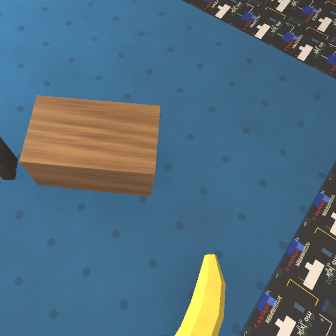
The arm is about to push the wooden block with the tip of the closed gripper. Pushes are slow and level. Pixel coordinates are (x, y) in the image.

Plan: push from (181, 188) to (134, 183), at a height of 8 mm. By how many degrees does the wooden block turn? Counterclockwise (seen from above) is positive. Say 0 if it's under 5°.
-6
